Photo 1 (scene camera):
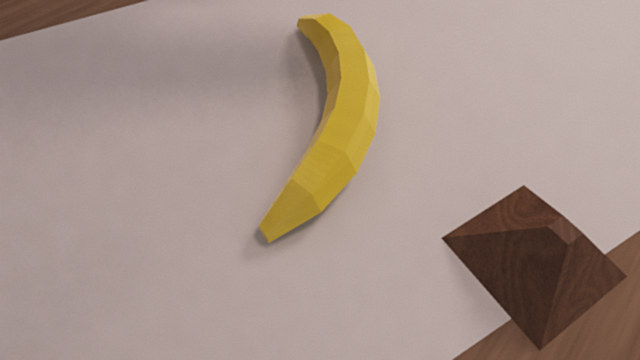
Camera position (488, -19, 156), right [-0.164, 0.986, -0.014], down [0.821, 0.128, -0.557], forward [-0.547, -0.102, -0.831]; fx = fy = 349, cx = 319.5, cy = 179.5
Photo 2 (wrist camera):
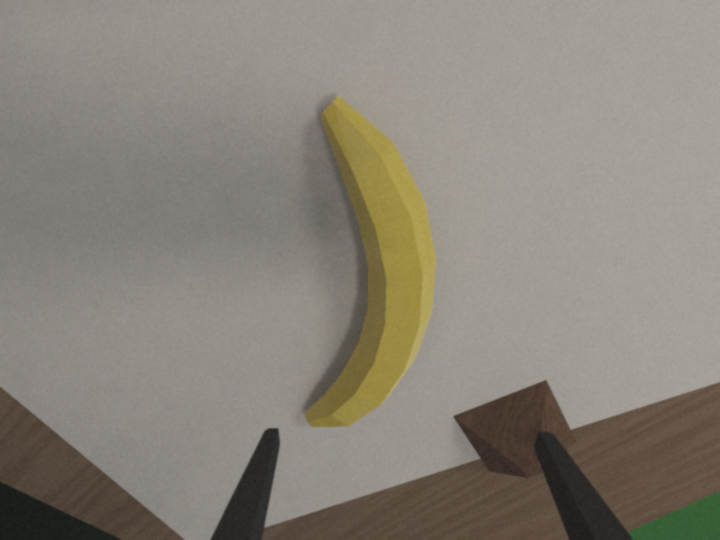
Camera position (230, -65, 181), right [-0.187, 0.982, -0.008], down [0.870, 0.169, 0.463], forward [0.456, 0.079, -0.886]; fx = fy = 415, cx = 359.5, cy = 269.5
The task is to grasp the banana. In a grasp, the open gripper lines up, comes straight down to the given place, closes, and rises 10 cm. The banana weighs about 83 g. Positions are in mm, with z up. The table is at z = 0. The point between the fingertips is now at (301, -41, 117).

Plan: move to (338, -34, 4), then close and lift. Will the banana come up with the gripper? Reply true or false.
true

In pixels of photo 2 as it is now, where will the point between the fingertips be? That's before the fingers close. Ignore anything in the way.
(381, 303)

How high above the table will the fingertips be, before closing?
4 mm

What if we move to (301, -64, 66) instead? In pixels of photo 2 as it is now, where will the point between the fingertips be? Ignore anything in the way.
(322, 297)

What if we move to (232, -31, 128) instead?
(634, 124)

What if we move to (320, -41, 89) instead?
(384, 402)

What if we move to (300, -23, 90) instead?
(462, 363)

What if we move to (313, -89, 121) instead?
(176, 460)

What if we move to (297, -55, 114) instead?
(347, 403)
